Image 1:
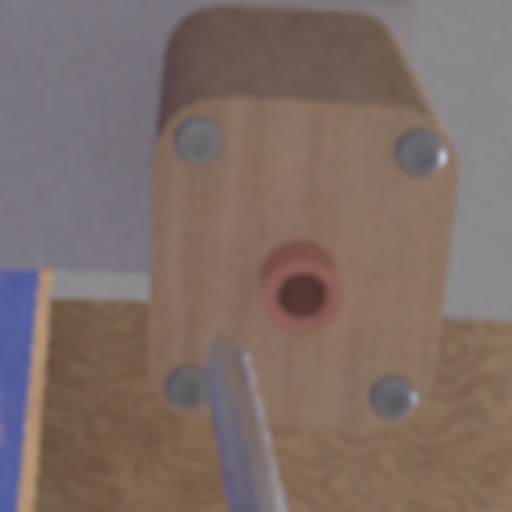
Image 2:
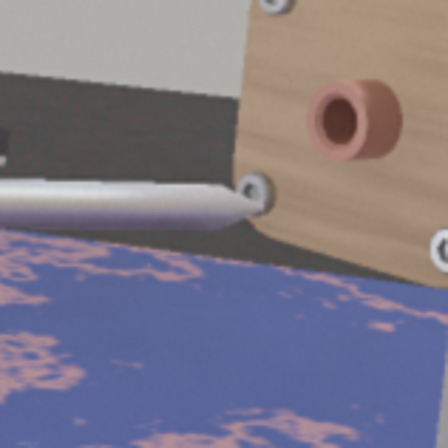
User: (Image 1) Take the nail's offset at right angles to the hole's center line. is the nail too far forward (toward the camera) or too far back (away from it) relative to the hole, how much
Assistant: too far forward, 1 mm
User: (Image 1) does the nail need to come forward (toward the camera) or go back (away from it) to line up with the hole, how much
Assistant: back, 1 mm
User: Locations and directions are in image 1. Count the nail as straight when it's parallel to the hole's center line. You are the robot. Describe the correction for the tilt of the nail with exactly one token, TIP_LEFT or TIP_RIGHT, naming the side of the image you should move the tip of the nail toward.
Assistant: TIP_RIGHT
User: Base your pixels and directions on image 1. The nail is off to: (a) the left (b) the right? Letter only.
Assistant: a
